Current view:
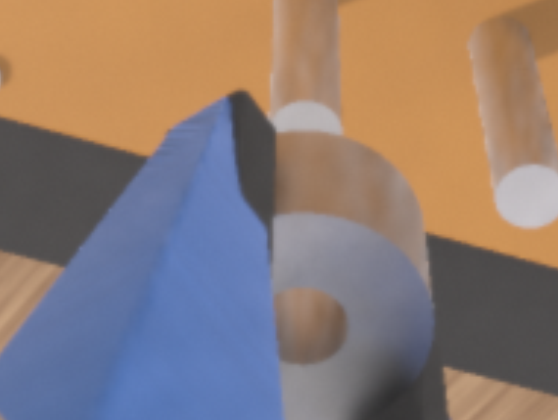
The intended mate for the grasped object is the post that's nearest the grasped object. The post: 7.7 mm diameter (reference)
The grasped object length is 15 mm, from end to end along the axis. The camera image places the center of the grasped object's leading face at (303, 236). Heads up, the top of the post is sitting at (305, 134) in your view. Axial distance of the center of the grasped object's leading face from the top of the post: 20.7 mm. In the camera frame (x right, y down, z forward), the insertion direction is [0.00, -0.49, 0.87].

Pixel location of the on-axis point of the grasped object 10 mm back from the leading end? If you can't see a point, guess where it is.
(302, 293)

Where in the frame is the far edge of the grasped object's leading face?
(302, 337)

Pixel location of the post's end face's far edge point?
(305, 166)

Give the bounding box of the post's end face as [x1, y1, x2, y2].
[268, 101, 342, 166]

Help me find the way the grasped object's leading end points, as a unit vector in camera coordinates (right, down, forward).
[0.00, -0.49, 0.87]

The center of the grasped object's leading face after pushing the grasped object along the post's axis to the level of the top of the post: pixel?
(303, 134)

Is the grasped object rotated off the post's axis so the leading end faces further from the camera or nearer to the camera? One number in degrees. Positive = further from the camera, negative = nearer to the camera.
0

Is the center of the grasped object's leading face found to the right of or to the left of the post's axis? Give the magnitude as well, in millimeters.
left, 0.2 mm

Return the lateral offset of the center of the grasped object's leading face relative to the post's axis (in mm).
0.2 mm
